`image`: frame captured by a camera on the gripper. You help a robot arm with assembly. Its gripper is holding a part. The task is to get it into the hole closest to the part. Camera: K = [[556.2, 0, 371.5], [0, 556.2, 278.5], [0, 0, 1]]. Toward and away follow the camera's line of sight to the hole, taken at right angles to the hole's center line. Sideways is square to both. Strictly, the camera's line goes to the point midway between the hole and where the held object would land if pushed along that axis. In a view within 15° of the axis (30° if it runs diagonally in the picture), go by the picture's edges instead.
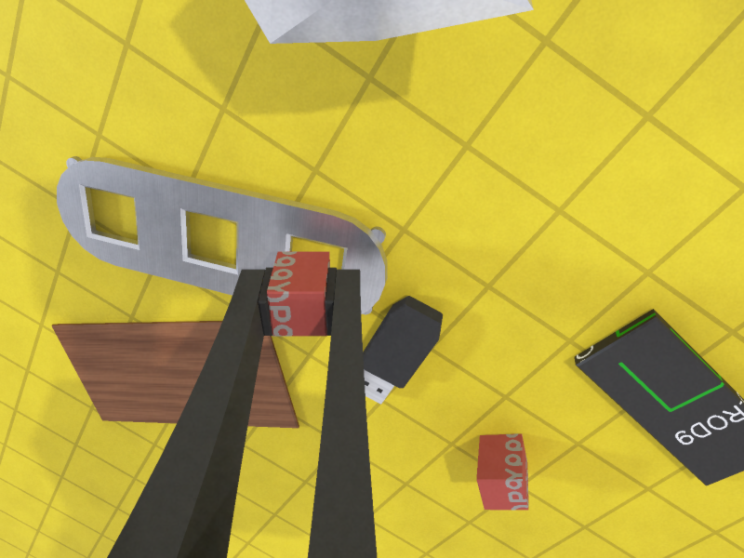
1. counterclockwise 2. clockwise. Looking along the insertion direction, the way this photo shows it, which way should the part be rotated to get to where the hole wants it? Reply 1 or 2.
2
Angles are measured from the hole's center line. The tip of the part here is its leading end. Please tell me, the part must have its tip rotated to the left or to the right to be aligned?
To the right.
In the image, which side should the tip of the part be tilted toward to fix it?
Right
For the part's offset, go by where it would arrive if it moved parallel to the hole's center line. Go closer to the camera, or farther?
Farther.
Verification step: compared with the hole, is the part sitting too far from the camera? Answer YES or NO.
NO
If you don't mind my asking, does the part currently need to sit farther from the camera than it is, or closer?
farther
